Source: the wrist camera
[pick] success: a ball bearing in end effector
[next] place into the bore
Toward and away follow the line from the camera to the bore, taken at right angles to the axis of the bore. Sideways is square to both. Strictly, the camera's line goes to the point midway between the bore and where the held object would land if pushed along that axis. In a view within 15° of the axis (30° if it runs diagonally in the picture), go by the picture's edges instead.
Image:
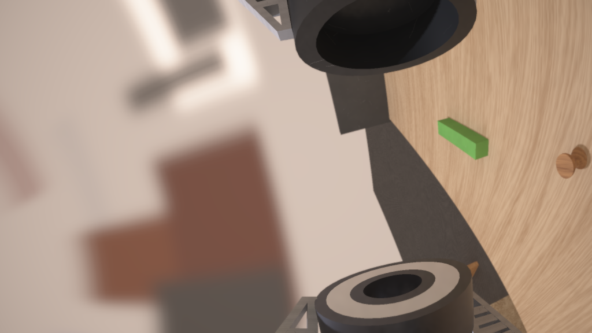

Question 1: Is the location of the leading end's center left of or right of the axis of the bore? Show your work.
Leading end at (392, 285), bore at (389, 37)
Gap along the axis ≈ 71.2 mm
Pushed straight in, it lands at (353, 42)
Its miss has a component of 36.5 px left
Scale that way ≈ 3.26 px/mm
Offset = 36.5 / 3.26 = 11.2 mm
Final answer: Left
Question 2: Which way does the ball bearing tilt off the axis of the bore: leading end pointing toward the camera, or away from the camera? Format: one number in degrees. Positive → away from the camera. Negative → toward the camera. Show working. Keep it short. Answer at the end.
If it were straight, the ball bearing would be seen about 114° from end-on
It's seen about 111° from end-on
Its rear end leans 114 - 111 = 3° toward the camera, so its leading end points away from the camera
Final answer: 3
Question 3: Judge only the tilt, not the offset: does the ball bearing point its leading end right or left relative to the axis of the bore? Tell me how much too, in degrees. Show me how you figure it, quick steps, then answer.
Leading end at (392, 285)
10 mm back along its center line: (396, 315)
If it were straight, that would be at (393, 314)
The difference has a component of 2.9 px right
At about 3.38 px/mm, that's 2.9 / 3.38 = 0.9 mm
Its rear end leans asin(0.9 / 10) = 5° that way, so its leading end points left
Final answer: Left, 5°
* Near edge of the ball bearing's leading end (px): (385, 324)
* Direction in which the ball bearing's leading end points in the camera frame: [-0.20, -0.97, 0.15]
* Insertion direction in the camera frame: [-0.14, -0.99, 0.09]
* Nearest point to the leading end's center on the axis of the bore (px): (430, 278)
